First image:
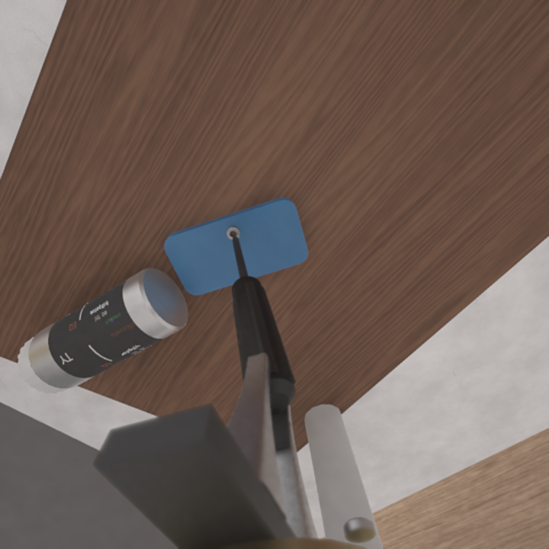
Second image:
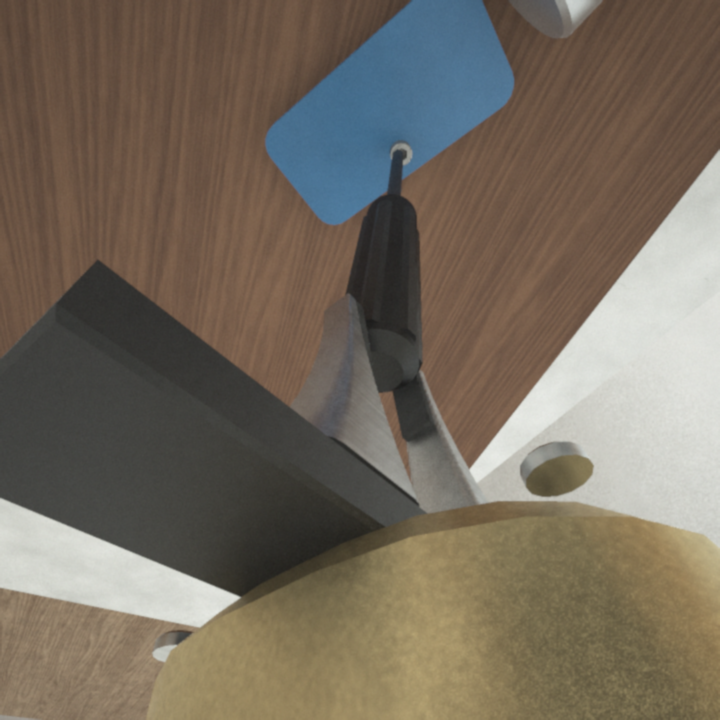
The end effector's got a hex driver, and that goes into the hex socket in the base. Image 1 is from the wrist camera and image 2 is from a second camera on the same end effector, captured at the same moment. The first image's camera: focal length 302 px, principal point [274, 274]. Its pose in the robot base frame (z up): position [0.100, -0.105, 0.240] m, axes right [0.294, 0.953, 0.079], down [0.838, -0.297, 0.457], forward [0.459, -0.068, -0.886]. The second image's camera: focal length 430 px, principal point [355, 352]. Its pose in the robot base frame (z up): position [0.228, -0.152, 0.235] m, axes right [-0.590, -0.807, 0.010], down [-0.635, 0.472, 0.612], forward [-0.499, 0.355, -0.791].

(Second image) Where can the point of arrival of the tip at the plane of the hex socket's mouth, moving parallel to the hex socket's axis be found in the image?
[396, 151]
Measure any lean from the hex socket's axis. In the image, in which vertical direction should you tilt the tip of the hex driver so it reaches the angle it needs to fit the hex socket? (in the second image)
Down
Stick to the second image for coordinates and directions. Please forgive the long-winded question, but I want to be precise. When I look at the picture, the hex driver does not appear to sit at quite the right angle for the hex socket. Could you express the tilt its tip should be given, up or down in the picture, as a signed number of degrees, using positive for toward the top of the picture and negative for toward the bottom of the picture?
-1.7°
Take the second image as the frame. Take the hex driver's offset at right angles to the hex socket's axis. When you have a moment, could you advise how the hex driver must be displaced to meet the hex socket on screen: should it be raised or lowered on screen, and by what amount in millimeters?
Lowered, 1.4 mm
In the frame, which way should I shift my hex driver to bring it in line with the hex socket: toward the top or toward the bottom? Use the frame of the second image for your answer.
bottom
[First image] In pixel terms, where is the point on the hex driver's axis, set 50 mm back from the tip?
[242, 268]
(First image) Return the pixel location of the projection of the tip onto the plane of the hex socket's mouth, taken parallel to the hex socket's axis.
[235, 236]
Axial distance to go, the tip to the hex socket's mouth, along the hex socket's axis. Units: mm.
6.0 mm
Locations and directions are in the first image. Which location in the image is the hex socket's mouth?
[233, 234]
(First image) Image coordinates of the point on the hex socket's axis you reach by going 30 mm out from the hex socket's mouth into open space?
[231, 248]
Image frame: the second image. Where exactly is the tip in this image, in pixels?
[397, 154]
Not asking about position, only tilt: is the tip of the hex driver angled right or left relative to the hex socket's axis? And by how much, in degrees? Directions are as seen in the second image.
Right, 6.6°
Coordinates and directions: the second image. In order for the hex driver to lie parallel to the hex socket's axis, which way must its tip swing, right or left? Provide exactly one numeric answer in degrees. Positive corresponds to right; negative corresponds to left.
-6.6
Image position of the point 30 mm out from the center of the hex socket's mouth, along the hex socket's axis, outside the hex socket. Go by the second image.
[408, 172]
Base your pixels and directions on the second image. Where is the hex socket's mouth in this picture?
[401, 154]
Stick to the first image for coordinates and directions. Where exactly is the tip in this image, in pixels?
[235, 239]
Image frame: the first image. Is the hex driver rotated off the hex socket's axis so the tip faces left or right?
Left
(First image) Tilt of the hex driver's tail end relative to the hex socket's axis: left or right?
Right
